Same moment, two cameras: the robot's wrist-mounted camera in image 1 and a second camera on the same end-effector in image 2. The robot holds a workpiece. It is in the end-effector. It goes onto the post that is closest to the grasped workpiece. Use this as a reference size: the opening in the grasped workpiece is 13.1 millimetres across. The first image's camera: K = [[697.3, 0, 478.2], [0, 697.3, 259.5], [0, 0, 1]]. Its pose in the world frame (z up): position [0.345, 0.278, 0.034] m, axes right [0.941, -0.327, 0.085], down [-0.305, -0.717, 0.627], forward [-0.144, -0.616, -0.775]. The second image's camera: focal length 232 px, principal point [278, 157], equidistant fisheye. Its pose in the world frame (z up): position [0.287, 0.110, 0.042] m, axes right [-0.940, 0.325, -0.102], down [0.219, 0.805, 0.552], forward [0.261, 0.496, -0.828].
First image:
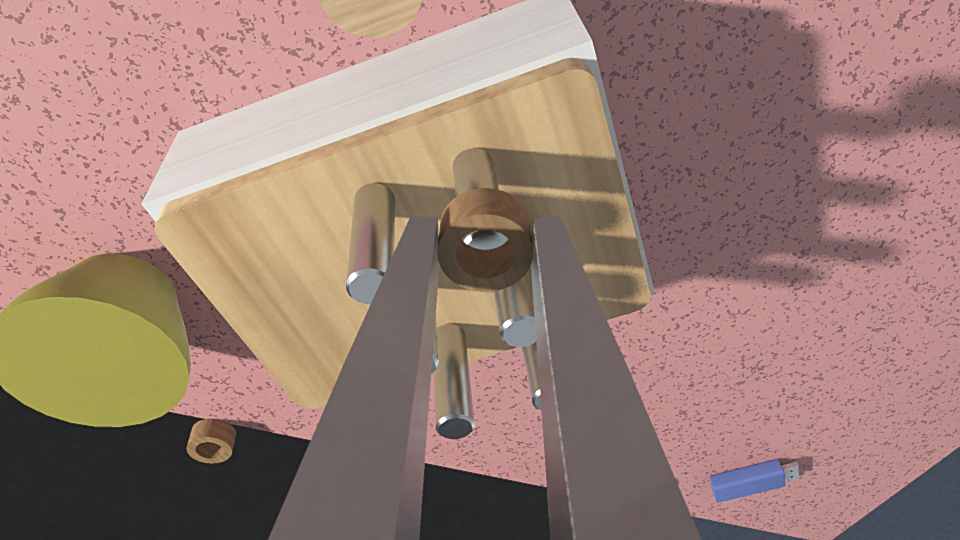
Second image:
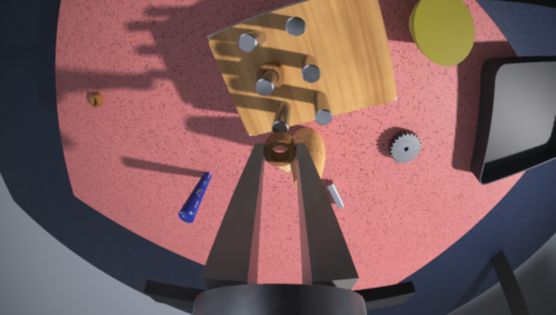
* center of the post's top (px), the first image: [486, 251]
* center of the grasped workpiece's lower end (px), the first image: [485, 226]
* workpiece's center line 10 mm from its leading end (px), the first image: [485, 251]
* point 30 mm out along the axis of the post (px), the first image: [499, 338]
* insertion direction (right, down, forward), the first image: [-0.08, -0.63, 0.77]
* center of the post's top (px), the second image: [279, 129]
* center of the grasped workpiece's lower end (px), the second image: [280, 144]
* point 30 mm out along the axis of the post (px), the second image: [275, 152]
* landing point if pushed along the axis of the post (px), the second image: [280, 142]
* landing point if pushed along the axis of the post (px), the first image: [483, 217]
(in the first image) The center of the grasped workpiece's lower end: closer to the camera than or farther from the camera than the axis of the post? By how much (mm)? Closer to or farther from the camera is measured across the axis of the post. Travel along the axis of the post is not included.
10 mm closer
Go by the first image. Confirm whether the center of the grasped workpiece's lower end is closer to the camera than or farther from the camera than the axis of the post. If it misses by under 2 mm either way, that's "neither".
closer
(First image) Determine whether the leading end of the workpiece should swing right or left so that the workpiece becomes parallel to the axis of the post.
left
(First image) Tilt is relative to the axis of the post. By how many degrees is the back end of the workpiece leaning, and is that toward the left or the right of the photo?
5°, toward the left.
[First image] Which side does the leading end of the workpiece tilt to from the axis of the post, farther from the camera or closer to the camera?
farther
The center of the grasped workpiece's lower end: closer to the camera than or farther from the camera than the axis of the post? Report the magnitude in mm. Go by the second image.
10 mm farther
